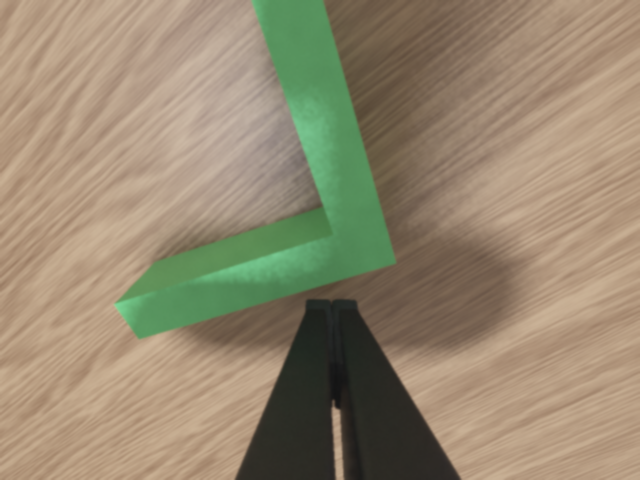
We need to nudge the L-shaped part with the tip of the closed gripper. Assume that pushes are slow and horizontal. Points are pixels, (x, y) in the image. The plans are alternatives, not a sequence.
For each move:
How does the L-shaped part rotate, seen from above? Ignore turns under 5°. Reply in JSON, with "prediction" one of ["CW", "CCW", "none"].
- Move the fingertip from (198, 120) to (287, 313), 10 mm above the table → {"prediction": "CCW"}
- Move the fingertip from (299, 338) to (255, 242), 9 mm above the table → {"prediction": "CW"}
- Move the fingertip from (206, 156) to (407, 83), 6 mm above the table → {"prediction": "CW"}
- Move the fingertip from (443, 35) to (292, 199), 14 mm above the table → {"prediction": "none"}
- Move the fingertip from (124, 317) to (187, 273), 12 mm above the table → {"prediction": "none"}
